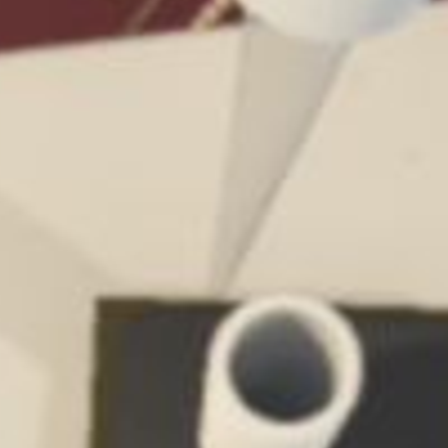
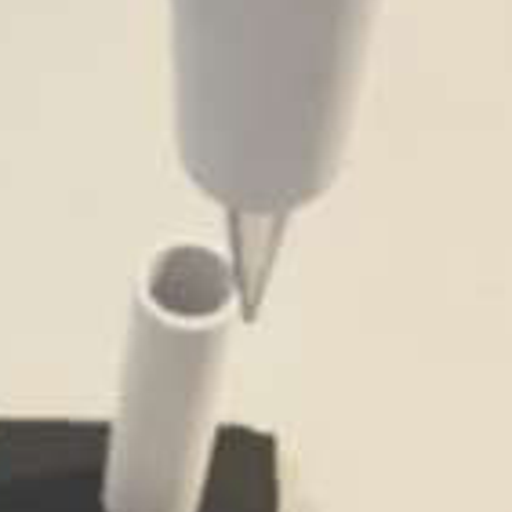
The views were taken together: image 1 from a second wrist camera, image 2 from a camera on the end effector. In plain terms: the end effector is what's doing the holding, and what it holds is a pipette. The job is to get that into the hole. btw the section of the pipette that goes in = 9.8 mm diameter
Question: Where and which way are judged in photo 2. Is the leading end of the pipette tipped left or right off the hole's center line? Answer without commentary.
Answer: right
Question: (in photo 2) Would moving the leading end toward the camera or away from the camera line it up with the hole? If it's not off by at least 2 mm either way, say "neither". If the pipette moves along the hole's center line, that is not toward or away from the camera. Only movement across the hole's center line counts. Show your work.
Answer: Leading end at (248, 316), hole at (189, 280)
Gap along the axis ≈ 2.7 mm
Pushed straight in, it lands at (245, 329)
Its miss has a component of 36.9 px toward the camera
Scale that way ≈ 6.58 px/mm
Offset = 36.9 / 6.58 = 5.6 mm
Final answer: away
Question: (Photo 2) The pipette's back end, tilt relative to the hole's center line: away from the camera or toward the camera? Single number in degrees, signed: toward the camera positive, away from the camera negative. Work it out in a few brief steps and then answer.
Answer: If it were straight, the pipette would be seen about 36° from end-on
It's seen about 19° from end-on
Its back end leans 36 - 19 = 17° toward the camera, so its leading end points away from the camera
Final answer: +17
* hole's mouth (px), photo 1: (286, 366)
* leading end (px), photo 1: (218, 285)
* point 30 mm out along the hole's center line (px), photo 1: (305, 309)
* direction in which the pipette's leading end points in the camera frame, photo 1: [-0.13, 0.44, 0.89]
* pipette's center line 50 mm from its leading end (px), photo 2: (263, 146)
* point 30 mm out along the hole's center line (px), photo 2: (219, 118)
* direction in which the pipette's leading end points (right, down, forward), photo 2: [0.13, 0.16, 0.98]
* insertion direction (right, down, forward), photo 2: [0.00, 0.43, 0.90]
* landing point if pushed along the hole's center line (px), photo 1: (217, 291)
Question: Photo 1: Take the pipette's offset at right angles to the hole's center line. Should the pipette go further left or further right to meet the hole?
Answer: right
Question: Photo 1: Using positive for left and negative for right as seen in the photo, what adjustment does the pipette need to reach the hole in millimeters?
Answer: -6.6 mm
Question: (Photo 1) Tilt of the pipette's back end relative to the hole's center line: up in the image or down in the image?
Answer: up
